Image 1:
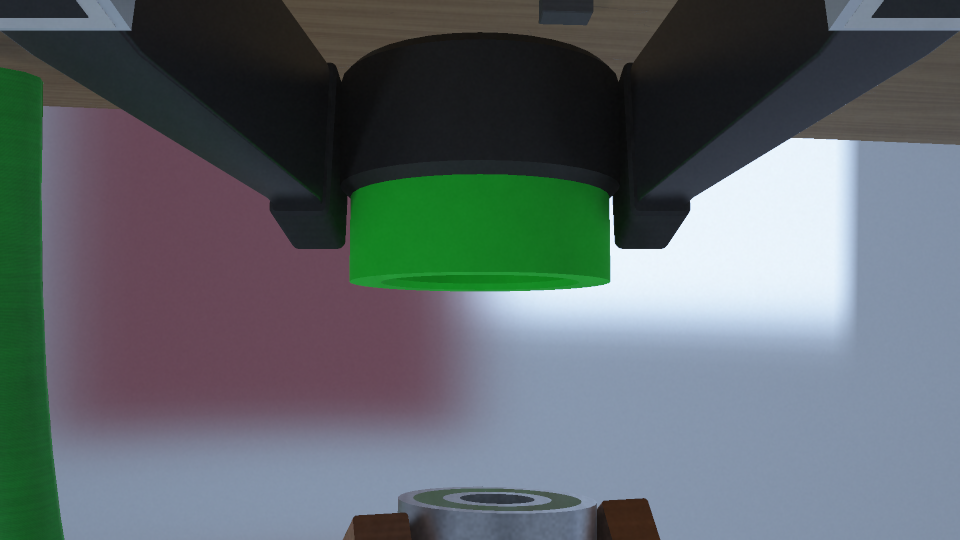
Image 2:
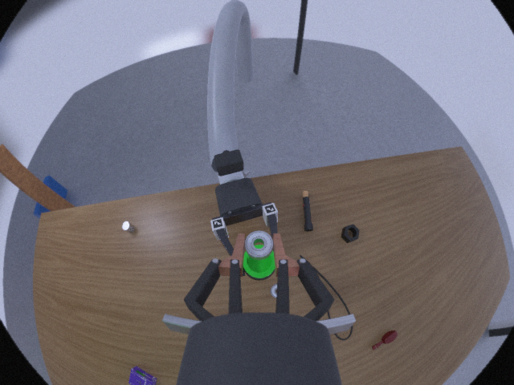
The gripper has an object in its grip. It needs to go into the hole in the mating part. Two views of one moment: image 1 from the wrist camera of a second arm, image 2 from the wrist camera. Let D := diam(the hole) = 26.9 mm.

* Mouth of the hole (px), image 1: x=479, y=283
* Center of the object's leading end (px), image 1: x=497, y=498
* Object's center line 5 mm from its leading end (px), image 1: x=496, y=537
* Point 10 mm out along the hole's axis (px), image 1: x=479, y=352
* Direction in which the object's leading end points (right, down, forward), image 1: [0.02, -0.99, 0.13]
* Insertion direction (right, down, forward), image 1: [0.00, -1.00, 0.09]
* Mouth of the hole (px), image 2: x=259, y=260
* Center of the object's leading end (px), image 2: x=259, y=247
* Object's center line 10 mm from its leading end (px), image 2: x=258, y=244
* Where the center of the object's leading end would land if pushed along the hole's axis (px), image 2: x=259, y=253
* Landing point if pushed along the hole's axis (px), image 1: x=496, y=278

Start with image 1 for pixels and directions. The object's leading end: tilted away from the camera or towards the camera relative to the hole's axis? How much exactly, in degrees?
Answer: Away, 3 degrees

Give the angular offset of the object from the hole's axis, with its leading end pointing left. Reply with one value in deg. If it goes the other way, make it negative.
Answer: -1

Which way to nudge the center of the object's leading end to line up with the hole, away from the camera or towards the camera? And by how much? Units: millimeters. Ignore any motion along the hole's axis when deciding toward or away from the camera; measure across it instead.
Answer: Away, 8 mm

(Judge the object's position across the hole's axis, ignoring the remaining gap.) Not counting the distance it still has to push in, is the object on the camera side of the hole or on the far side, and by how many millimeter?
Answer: On the camera side, 8 mm.

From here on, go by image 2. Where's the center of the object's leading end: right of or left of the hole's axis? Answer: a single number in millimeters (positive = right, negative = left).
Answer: 0

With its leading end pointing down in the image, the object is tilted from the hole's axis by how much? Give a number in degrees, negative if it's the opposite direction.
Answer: +2

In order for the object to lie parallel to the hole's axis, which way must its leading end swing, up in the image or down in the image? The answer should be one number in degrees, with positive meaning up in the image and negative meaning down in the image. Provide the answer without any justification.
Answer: +2
